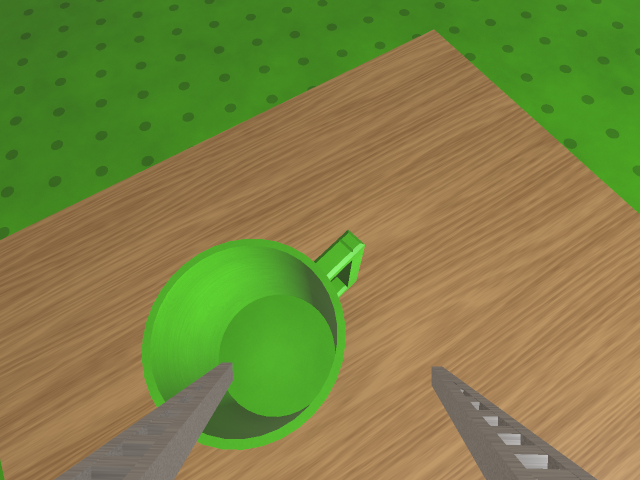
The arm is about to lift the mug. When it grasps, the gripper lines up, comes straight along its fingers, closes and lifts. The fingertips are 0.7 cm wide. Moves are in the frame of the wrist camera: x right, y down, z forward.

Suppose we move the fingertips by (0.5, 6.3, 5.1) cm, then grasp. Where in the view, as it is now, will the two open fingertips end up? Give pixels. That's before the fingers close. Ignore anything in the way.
(264, 452) and (409, 456)

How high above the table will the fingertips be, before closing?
3.5 cm

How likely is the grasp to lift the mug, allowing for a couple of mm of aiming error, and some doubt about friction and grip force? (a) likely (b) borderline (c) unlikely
c

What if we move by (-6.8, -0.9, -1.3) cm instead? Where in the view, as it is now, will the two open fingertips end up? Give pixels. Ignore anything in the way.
(30, 359) and (246, 363)

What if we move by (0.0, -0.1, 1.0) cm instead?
(238, 361) and (423, 364)

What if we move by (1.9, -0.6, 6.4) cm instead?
(293, 318) and (428, 320)

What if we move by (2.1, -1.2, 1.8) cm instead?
(291, 329) and (467, 332)

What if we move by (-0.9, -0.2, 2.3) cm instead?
(225, 348) and (394, 351)

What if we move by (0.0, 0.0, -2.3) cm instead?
(215, 398) and (454, 404)

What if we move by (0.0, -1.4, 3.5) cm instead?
(250, 315) and (408, 317)

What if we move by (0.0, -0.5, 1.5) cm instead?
(241, 345) and (419, 348)
